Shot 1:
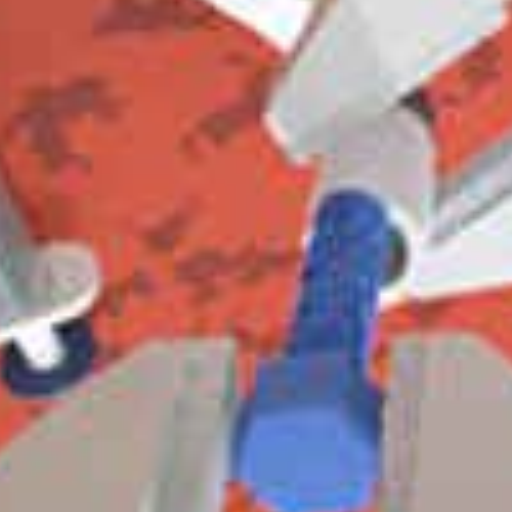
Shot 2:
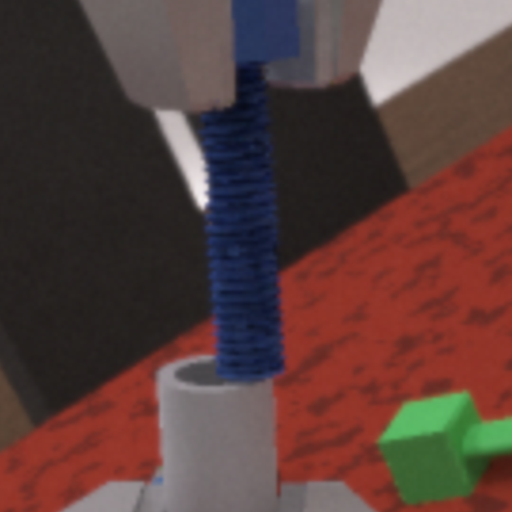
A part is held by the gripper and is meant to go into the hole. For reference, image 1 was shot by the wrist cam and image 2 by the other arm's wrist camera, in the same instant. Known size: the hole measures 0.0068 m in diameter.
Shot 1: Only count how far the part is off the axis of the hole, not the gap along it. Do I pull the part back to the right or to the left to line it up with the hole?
right
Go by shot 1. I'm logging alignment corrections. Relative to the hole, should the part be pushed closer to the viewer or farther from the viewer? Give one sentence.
It should be pushed farther from the viewer.
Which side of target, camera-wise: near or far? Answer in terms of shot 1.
Near.
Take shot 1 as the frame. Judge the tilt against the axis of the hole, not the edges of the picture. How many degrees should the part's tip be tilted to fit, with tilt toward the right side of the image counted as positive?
-2°
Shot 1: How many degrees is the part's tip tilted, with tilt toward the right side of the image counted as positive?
2°
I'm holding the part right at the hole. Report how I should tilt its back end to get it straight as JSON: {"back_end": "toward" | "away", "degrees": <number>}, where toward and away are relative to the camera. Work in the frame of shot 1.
{"back_end": "toward", "degrees": 4}
